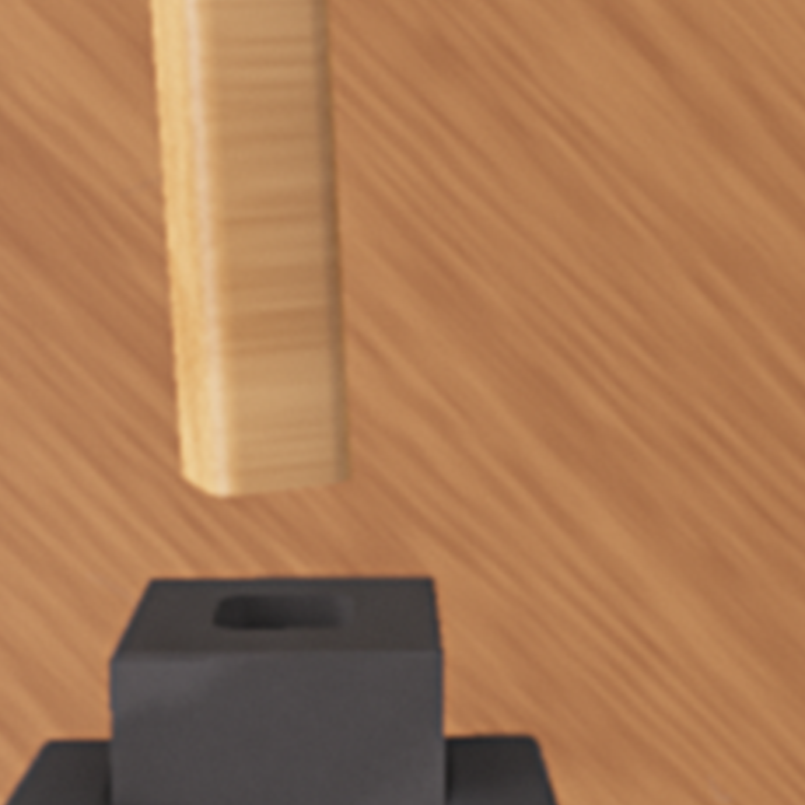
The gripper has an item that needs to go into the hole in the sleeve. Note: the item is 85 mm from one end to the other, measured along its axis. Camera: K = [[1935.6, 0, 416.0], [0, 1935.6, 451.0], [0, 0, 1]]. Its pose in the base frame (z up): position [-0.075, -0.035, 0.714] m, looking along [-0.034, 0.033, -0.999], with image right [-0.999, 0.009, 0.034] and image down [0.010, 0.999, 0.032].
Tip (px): [267, 475]
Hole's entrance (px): [284, 611]
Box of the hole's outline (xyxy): [209, 593, 354, 629]
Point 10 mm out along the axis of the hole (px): [282, 461]
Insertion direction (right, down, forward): [0.00, 0.99, 0.17]
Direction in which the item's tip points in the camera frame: [0.04, 0.98, 0.19]
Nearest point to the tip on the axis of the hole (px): [281, 440]
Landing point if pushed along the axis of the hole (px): [270, 664]
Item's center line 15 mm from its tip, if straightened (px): [262, 217]
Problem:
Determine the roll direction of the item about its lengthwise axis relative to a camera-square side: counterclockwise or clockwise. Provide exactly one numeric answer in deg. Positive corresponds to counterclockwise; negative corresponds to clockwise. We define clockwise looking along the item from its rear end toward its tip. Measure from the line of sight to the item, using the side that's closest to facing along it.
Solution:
+16.2
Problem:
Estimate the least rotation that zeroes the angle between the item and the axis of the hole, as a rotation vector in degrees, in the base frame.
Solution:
[1, 0, -2]
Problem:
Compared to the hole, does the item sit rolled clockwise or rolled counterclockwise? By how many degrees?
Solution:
20.1 degrees counterclockwise
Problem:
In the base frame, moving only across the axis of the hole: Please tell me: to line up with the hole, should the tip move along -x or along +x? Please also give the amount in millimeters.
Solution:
0.4 mm -x
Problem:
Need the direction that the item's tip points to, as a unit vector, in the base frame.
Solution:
[-0.04, 0.99, -0.16]
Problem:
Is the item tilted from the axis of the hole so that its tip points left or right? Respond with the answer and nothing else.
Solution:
Right
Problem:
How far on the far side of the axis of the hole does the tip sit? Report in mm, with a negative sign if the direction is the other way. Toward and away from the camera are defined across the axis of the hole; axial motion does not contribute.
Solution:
-12.5
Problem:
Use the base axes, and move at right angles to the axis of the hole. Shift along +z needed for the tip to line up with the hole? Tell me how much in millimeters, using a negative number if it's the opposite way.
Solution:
-12.4
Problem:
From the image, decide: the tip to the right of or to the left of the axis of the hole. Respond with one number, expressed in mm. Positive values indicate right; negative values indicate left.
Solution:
-0.9
